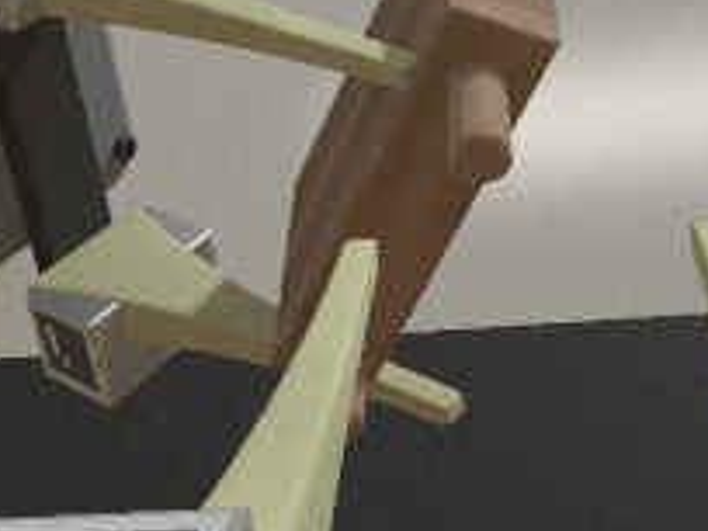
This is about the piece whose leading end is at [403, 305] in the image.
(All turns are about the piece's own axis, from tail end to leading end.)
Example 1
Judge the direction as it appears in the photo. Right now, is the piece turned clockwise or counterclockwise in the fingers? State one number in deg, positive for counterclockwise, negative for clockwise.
-28.6
